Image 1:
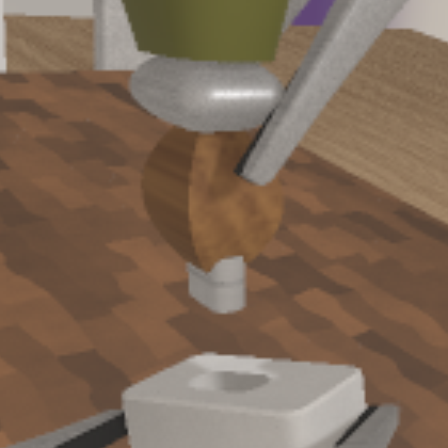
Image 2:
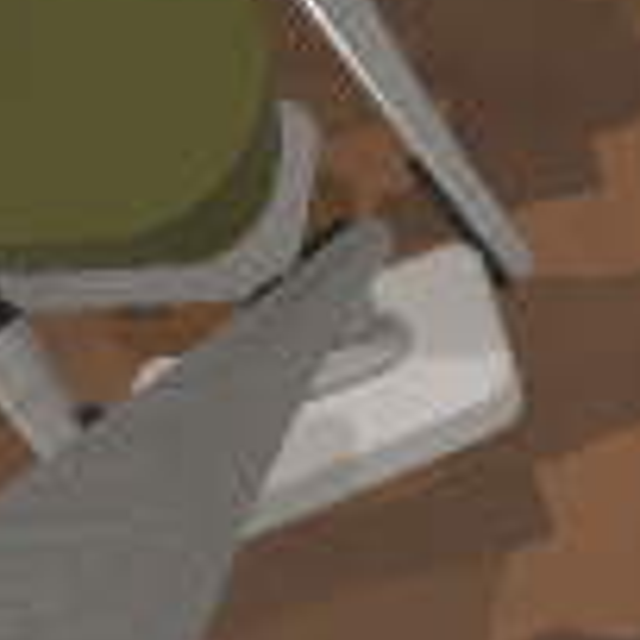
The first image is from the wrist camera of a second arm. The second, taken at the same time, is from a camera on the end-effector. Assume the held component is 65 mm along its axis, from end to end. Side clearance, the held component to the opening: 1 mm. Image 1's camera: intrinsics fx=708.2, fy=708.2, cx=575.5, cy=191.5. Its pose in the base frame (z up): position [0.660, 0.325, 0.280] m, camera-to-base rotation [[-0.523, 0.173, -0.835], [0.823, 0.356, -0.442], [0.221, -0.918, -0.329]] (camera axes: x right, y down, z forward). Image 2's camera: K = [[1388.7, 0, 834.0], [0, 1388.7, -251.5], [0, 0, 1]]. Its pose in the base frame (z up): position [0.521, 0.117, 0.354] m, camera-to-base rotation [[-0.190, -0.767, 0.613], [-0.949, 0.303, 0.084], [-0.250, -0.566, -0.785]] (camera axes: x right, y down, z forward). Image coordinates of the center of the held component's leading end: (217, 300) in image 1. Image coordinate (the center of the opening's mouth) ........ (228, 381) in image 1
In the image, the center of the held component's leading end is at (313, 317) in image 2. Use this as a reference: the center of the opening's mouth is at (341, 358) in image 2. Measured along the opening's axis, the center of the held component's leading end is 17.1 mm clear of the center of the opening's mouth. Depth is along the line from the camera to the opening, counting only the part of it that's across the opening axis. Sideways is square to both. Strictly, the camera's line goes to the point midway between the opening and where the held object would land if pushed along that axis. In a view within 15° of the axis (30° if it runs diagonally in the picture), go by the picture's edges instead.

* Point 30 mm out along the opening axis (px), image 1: (206, 236)
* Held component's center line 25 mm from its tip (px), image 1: (211, 177)
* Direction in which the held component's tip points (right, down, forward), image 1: [-0.07, 0.97, 0.22]
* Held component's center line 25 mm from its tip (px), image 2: (229, 253)
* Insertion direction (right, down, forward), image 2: [-0.08, 0.63, 0.77]
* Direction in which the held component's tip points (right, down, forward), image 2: [0.06, 0.60, 0.80]
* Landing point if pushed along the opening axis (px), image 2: (341, 358)
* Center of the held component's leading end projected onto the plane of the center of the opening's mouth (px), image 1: (229, 380)
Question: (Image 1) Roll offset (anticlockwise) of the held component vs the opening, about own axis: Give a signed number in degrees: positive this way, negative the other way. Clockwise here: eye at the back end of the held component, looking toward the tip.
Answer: -22
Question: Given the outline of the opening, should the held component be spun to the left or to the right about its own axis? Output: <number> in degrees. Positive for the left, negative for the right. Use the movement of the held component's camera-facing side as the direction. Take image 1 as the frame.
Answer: -22
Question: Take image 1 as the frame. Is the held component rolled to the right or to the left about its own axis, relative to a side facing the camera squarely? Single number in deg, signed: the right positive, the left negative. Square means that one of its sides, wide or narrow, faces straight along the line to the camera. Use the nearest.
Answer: 23
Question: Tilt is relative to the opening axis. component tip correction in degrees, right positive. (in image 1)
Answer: 5
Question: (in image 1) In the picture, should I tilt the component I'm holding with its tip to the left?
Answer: No
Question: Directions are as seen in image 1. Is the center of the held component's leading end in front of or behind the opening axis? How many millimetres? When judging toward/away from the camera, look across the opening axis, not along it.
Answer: 0.0 mm
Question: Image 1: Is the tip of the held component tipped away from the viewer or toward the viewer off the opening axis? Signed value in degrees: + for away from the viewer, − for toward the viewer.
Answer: 7
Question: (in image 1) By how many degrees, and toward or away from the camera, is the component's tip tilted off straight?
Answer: 7 degrees, away from the camera.
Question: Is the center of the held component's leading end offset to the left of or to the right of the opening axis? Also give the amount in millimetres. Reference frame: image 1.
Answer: 0.1 mm right
